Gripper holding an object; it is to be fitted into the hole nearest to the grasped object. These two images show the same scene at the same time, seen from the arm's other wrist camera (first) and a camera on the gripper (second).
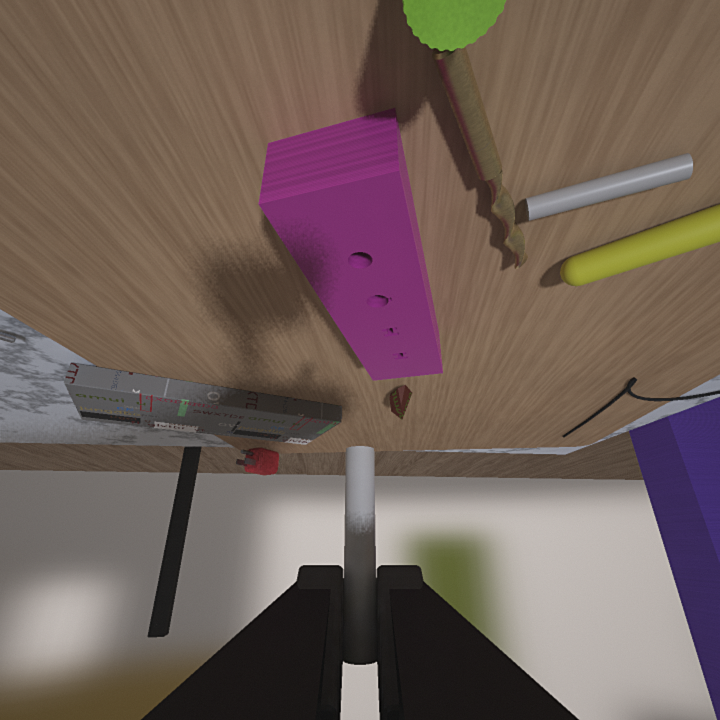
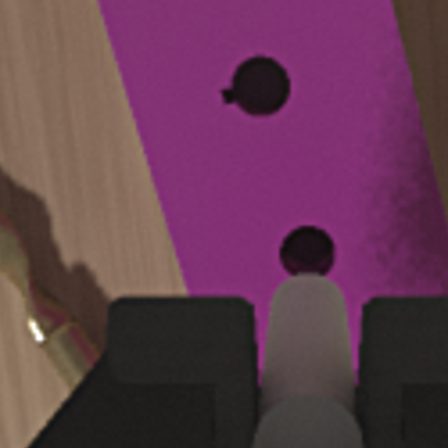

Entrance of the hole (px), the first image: [360, 260]
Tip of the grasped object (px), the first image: [360, 449]
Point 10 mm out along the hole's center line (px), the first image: [360, 286]
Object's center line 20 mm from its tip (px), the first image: [360, 532]
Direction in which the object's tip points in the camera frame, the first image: [0.00, -0.90, 0.43]
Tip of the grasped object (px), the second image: [308, 310]
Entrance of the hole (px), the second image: [307, 253]
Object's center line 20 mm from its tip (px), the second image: [308, 359]
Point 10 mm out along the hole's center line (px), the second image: [307, 266]
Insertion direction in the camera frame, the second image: [0.00, -0.27, 0.96]
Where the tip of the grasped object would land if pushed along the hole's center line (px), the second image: [308, 222]
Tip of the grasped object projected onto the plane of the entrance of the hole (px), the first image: [360, 269]
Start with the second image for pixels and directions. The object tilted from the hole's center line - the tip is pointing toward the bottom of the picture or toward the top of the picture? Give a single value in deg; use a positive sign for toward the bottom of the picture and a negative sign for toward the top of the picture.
0
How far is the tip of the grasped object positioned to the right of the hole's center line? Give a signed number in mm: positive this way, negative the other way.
+0.1
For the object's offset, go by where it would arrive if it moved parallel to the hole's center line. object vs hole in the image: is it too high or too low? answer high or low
high
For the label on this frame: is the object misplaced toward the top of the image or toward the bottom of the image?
Top
